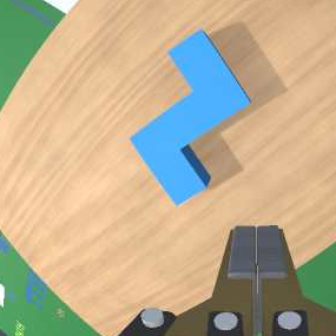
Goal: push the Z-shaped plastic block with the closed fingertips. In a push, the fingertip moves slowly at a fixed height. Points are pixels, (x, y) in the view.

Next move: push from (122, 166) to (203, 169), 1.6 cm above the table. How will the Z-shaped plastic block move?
It slides, and turns counterclockwise by about 35° (seen from above).
